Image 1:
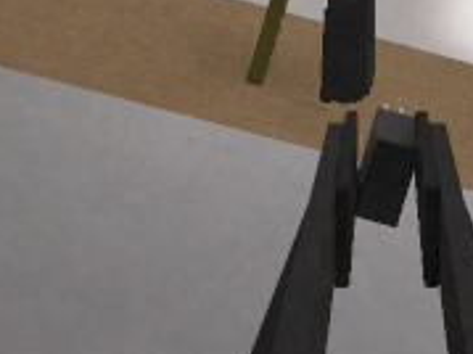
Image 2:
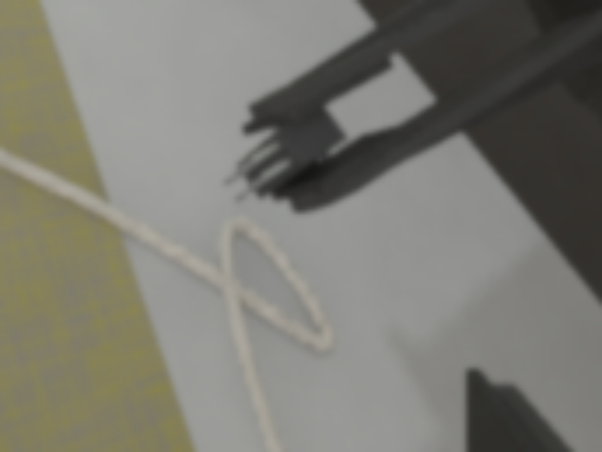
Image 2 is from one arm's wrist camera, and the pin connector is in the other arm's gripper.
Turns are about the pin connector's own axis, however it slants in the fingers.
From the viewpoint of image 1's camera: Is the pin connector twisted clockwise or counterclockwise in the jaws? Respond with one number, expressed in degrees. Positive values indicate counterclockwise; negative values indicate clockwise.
-16
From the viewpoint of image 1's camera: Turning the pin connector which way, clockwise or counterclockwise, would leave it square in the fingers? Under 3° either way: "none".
Counterclockwise
